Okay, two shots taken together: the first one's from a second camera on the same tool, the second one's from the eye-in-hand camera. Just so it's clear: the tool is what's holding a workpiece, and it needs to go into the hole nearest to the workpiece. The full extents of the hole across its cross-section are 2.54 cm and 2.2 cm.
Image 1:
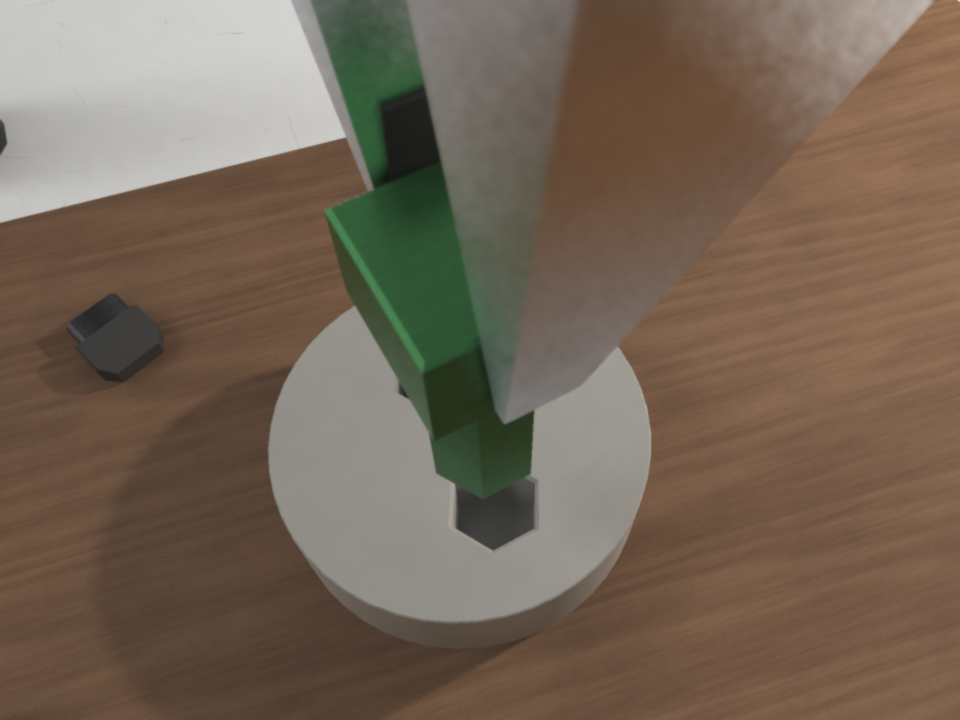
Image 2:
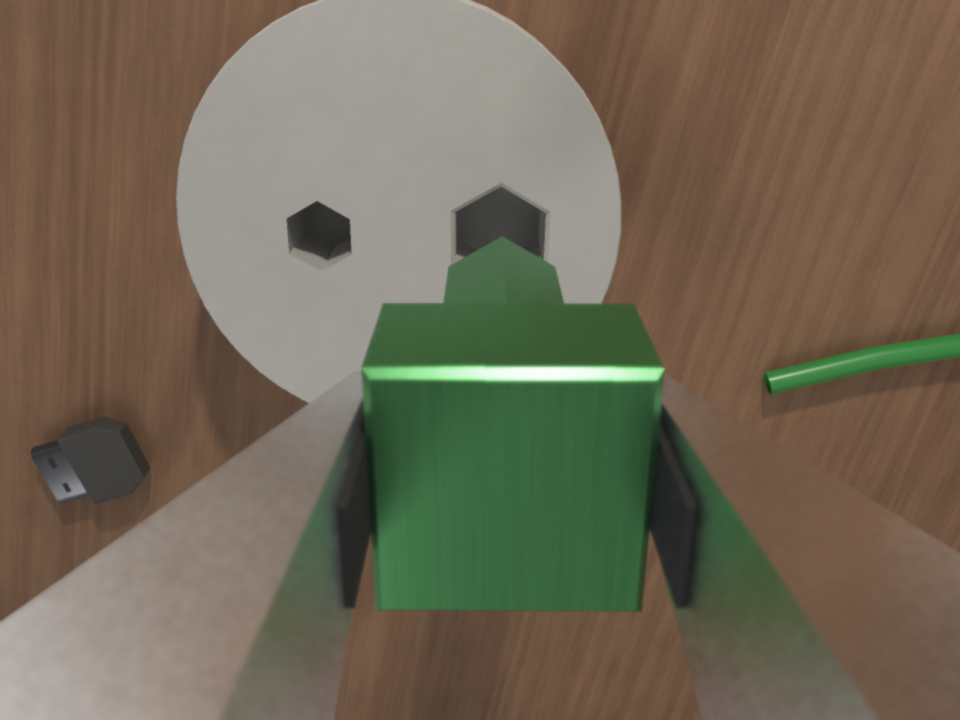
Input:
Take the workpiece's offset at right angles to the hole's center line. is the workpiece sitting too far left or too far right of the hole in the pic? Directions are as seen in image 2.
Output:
too far left

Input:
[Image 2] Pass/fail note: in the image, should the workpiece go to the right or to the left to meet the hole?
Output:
To the right

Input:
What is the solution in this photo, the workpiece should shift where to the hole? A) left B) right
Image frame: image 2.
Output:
B

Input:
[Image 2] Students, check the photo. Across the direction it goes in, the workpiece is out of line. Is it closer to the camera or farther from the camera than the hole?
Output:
Farther

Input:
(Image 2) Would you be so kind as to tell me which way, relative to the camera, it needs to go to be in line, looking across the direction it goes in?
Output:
Toward the camera

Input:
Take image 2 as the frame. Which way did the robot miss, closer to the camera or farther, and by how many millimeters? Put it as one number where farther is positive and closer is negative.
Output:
+1.7 mm
